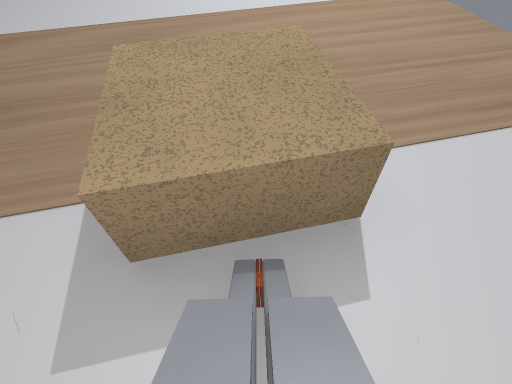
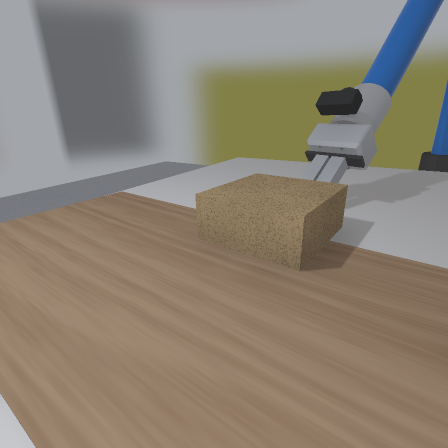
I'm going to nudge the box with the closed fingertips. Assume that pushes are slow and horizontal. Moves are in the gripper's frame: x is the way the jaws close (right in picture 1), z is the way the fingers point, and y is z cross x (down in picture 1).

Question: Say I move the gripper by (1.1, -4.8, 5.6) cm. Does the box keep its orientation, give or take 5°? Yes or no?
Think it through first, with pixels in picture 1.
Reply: The push goes from (259, 267) to (273, 158).
In picture 1, it goes mostly up.
The center of mass is at (228, 124). Projected to the push's height, it's at (231, 151).
The push's line passes right of the center of mass.
Pushing up, right of the center of mass, turns it counterclockwise.
Answer: No
